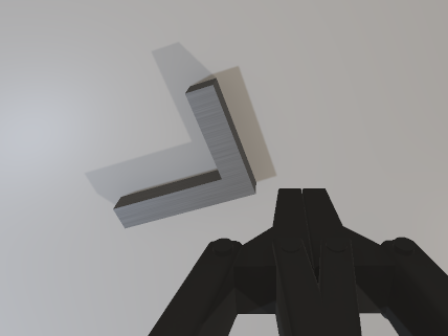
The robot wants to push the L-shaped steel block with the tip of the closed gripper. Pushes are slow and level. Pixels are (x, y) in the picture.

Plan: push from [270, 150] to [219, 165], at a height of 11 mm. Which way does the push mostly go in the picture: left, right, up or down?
left

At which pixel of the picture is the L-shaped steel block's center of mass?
[197, 171]

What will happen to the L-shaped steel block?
It slides along with almost no turn.
